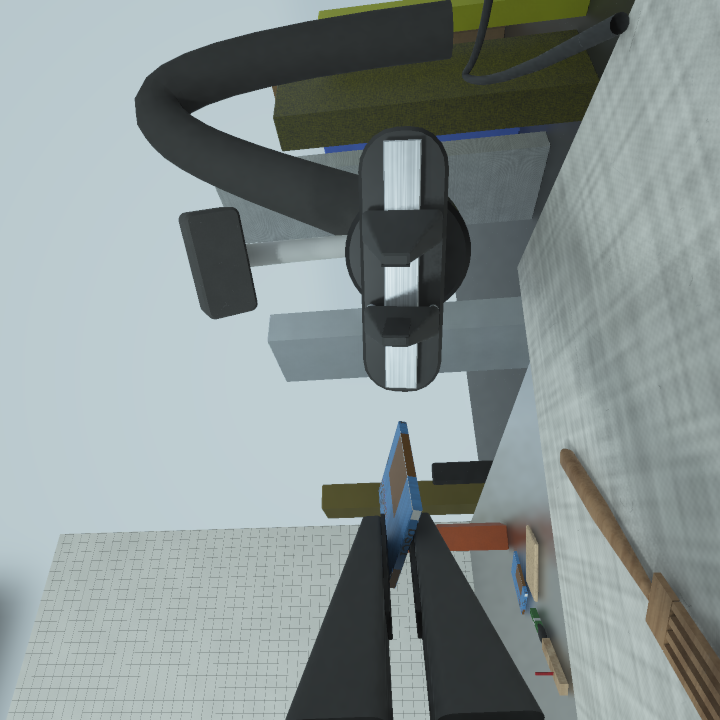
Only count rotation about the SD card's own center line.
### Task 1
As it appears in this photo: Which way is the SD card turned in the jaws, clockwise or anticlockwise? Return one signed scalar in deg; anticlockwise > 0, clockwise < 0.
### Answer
-17
